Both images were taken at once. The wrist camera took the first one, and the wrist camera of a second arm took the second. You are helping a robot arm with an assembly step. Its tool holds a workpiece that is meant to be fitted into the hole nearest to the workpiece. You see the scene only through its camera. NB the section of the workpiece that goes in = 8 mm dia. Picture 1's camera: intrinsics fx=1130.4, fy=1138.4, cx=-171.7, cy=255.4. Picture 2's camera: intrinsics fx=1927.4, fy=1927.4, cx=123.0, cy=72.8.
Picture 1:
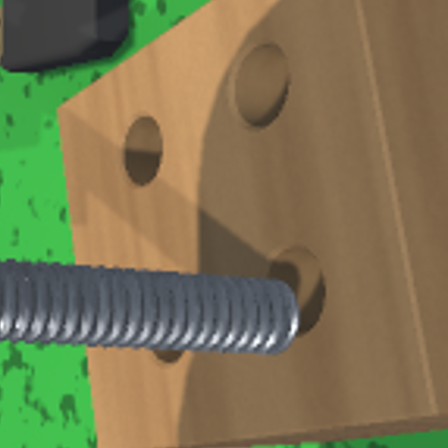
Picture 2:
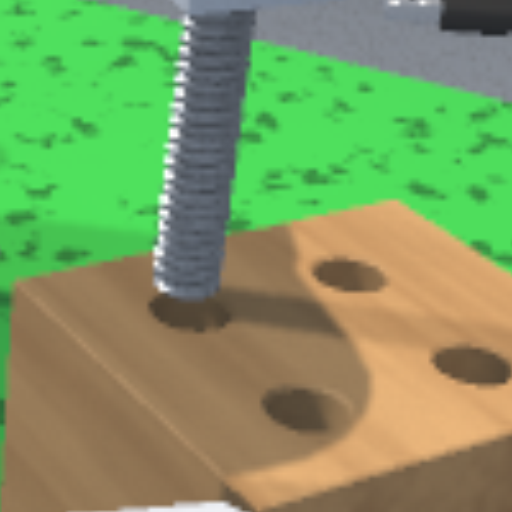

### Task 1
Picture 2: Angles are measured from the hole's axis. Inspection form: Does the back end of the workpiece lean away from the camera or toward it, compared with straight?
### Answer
The back end leans 3° toward the camera.

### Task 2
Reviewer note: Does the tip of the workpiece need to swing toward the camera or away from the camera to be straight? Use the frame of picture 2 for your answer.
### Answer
The tip needs to swing 3° toward the camera.

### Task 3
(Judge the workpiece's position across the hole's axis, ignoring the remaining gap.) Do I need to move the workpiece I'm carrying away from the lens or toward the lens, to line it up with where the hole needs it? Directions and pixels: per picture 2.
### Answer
I need to move it toward the lens.

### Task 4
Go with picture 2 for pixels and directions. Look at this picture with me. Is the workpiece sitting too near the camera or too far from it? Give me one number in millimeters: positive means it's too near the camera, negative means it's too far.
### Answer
-2.5 mm

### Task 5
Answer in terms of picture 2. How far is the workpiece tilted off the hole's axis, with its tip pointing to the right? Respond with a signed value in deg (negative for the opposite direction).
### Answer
-1

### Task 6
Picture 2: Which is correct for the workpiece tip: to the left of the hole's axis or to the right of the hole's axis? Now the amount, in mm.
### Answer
left, 1.0 mm

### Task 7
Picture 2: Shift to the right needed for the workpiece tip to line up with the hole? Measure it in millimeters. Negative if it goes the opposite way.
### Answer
1.0

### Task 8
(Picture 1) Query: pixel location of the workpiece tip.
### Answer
(274, 317)

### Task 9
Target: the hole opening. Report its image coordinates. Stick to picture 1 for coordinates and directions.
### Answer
(290, 290)

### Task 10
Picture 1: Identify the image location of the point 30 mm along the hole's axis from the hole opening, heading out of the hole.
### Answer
(32, 292)

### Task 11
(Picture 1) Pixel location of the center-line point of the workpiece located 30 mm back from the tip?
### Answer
(14, 301)

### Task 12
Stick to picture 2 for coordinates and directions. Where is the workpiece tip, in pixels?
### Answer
(185, 282)

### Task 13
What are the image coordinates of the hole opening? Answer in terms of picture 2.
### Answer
(192, 309)

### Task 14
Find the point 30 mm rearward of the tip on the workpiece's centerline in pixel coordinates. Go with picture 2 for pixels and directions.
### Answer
(216, 43)

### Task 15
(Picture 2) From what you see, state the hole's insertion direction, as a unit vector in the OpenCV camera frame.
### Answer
[-0.07, 0.92, 0.37]

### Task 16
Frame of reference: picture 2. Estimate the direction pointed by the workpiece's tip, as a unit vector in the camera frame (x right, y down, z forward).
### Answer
[-0.09, 0.90, 0.43]

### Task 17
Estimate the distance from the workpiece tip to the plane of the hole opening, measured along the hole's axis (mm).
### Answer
2.0 mm

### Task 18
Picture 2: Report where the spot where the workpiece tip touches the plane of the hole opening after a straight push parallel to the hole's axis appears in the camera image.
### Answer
(184, 298)

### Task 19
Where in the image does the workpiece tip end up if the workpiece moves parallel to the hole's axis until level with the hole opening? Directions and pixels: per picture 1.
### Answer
(290, 316)
